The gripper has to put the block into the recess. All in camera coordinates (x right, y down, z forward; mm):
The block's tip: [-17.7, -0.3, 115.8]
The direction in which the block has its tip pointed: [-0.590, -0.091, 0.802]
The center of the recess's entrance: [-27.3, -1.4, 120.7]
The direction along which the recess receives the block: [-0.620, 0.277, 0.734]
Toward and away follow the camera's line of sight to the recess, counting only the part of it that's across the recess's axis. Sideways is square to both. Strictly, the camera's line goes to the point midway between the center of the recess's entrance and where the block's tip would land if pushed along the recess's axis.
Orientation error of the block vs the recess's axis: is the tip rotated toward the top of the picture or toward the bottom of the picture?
Up

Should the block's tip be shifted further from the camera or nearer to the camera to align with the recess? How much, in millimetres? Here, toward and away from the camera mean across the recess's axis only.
Nearer, 2.0 mm

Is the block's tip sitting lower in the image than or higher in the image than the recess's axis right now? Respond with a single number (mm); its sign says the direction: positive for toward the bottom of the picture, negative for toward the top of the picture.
5.3

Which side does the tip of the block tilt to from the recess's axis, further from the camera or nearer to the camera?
Further
